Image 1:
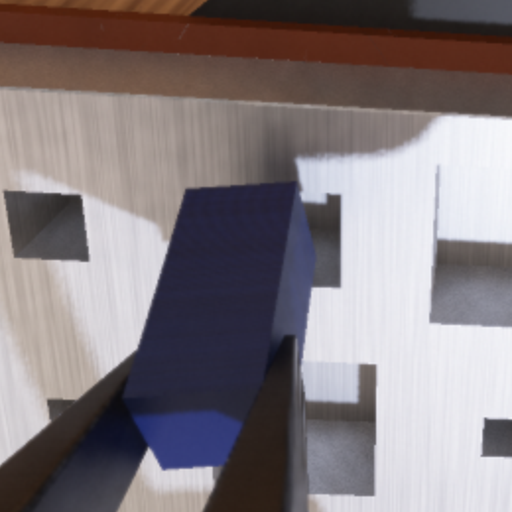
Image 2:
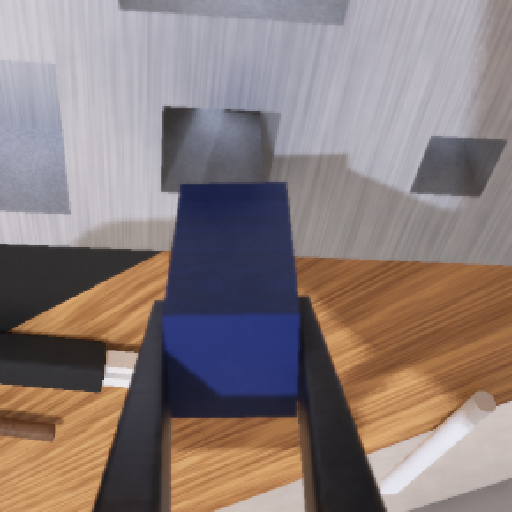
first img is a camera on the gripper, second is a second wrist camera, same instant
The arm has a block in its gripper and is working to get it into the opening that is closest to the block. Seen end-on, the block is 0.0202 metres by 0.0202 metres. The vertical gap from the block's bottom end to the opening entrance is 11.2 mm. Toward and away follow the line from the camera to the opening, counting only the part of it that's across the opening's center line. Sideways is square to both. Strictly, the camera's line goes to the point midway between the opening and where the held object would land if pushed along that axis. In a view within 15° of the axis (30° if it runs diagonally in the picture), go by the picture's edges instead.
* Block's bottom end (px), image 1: (253, 223)
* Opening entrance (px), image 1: (287, 239)
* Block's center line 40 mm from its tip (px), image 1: (215, 406)
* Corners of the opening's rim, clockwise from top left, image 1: (231, 187), (341, 194), (341, 288), (236, 283)
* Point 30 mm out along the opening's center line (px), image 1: (251, 319)
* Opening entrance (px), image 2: (217, 154)
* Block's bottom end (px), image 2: (234, 229)
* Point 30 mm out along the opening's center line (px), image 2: (220, 272)
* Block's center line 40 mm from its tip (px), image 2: (232, 351)
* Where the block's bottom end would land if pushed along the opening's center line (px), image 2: (232, 189)
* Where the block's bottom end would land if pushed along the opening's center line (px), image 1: (267, 198)
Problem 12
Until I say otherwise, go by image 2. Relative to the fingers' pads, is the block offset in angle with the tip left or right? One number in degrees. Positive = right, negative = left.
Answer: 2
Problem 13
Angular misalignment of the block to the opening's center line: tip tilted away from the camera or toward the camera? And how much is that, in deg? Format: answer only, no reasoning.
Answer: Away, 19°
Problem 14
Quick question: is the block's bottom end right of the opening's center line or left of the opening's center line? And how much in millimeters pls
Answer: Right, 2.8 mm
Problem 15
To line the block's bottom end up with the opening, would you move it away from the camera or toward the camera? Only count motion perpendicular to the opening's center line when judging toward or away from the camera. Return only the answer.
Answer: Toward
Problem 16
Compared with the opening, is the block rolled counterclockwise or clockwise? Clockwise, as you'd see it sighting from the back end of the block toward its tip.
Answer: Counterclockwise
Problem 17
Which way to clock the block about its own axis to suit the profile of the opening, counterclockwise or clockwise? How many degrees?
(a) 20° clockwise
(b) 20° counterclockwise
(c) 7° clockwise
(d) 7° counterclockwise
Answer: c
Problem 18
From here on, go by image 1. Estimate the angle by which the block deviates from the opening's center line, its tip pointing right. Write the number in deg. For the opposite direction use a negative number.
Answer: -11
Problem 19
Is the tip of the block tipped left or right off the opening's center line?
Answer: Left
